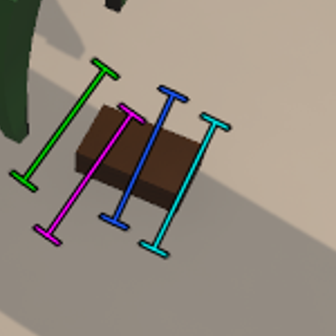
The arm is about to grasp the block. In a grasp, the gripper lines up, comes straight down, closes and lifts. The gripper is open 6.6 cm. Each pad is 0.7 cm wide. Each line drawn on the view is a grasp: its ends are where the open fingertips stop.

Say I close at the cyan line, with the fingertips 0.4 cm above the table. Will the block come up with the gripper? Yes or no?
Yes
